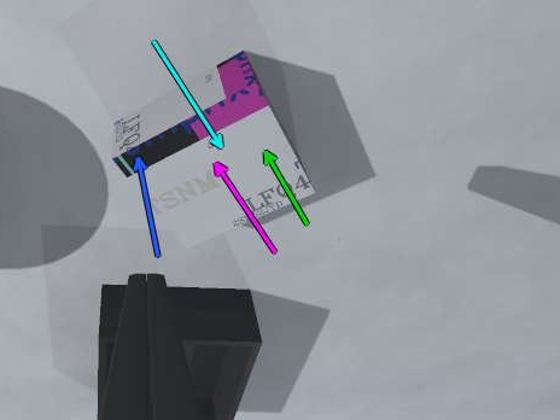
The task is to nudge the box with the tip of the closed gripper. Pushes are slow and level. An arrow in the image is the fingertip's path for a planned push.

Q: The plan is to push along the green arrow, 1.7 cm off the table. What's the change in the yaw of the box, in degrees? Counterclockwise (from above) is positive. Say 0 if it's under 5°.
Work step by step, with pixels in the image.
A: The push goes from (306, 223) to (265, 152).
In the image, it goes mostly up.
The center of mass is at (212, 157). Projected to the push's height, it's at (213, 161).
The push's line passes right of the center of mass.
Pushing up, right of the center of mass, turns it counterclockwise.
Answer: 28
